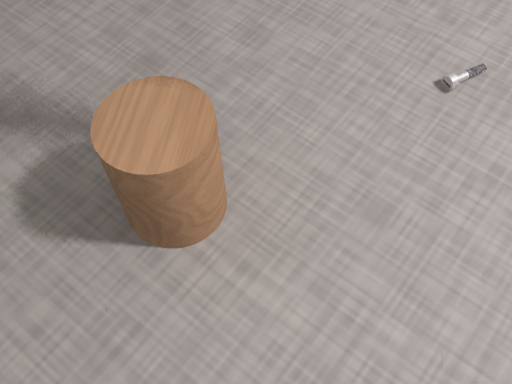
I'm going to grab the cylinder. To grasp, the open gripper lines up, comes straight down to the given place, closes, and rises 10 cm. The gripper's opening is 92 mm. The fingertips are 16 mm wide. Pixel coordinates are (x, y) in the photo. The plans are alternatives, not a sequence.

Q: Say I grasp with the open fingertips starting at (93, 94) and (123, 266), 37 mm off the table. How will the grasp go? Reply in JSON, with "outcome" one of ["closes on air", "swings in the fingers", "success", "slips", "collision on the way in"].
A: {"outcome": "slips"}

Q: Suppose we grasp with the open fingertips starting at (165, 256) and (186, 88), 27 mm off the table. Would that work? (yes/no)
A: yes

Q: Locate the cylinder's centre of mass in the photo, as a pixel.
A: (166, 167)

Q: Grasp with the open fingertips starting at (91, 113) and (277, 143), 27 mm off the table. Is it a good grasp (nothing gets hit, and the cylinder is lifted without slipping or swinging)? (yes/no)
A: no

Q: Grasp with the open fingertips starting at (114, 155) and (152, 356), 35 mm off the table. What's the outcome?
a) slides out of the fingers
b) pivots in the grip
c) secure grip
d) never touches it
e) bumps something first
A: e

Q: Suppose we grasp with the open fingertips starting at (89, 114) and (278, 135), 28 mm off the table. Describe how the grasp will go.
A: It slips out as the fingers close.

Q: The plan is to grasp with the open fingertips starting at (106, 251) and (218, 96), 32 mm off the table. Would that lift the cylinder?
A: Yes

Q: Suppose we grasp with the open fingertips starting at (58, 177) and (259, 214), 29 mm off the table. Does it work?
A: Yes

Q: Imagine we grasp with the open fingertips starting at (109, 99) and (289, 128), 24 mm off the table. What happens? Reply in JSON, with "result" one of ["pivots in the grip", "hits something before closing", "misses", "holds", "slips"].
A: {"result": "misses"}

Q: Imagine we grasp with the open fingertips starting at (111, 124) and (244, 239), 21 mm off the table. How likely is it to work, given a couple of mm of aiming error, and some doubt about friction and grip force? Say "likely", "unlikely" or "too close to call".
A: likely
